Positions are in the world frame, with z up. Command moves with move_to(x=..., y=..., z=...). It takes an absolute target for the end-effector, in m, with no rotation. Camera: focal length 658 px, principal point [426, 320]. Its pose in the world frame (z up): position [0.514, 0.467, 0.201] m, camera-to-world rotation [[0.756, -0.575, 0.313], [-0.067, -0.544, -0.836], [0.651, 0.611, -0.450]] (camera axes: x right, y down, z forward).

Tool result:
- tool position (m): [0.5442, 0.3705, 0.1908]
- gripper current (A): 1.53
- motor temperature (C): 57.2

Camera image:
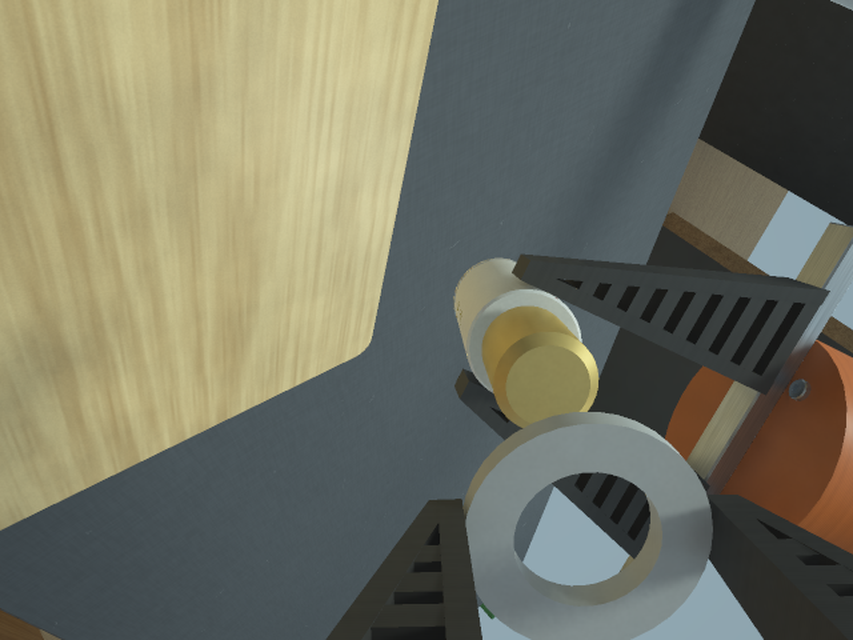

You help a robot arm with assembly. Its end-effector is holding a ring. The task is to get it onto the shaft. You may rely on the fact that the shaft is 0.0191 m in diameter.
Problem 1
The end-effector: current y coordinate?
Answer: 0.3705
